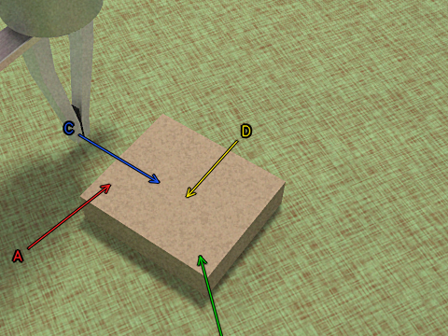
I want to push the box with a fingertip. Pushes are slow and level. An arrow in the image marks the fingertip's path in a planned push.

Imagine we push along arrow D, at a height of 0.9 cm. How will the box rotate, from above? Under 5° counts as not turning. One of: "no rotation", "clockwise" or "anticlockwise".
no rotation
